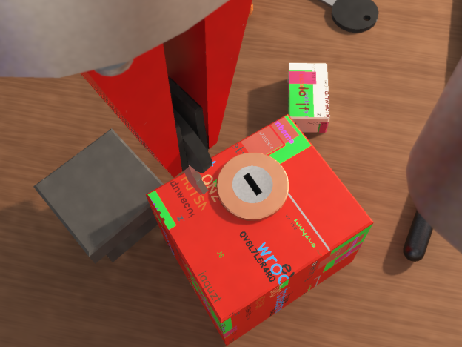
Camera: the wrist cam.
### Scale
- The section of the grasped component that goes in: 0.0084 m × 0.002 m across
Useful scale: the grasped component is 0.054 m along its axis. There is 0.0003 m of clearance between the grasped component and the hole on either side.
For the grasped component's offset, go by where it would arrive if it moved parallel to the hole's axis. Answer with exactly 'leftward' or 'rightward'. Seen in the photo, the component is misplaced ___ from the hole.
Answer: leftward
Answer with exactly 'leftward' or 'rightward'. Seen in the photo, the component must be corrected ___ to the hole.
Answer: rightward
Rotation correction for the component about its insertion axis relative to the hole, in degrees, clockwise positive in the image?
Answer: +10.7
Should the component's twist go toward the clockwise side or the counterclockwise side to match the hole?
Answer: clockwise
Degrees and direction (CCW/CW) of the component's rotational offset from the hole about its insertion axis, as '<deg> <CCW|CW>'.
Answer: 10.7 CCW
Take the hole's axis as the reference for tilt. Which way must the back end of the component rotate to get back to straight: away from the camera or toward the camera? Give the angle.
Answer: Away from the camera, 2.3°
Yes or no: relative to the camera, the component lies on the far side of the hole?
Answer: No
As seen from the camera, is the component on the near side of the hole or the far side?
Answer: near
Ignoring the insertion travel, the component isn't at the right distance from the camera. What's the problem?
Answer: It's too close to the camera.
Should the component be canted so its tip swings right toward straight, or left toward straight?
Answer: Left
